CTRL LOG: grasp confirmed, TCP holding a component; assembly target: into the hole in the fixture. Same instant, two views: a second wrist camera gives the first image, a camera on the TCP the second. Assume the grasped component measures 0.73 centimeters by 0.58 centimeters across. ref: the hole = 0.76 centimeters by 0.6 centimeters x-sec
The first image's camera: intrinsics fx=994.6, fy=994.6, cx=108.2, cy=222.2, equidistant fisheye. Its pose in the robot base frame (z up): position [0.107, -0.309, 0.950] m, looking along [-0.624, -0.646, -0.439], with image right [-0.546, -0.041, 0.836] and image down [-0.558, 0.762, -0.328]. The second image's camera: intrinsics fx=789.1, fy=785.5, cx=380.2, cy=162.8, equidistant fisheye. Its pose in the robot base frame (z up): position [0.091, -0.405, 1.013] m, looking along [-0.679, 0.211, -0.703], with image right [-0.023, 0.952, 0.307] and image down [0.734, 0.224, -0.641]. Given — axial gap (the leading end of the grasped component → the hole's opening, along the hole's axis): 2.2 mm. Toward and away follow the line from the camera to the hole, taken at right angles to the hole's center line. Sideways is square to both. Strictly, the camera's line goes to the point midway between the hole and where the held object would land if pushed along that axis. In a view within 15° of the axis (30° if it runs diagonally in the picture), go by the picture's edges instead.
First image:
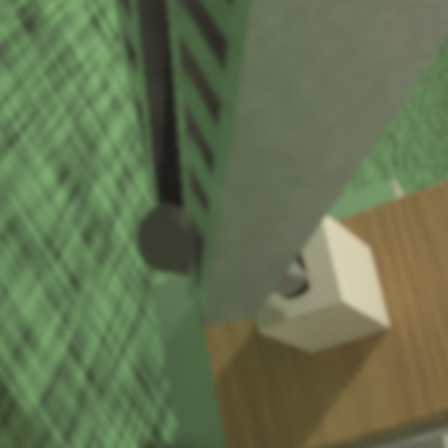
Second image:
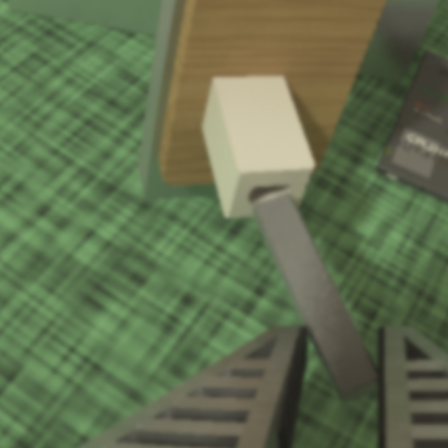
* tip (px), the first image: (284, 269)
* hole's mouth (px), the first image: (290, 272)
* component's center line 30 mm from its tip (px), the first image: (191, 243)
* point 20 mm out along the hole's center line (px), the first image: (230, 238)
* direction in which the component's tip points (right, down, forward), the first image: [0.50, 0.13, 0.86]
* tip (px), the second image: (272, 204)
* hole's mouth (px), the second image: (269, 193)
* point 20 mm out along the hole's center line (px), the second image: (300, 292)
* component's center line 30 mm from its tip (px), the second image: (344, 356)
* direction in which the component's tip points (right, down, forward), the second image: [-0.43, -0.75, 0.50]
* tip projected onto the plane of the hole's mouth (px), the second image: (269, 194)
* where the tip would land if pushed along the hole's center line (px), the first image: (290, 272)

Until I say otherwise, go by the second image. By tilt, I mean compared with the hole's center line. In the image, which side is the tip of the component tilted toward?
Left

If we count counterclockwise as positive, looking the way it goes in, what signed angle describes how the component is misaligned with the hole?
20°

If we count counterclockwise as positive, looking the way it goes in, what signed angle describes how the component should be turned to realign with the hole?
-20°

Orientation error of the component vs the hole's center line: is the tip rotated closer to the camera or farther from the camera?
closer

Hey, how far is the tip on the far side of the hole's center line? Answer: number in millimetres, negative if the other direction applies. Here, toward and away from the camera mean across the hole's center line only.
0.1
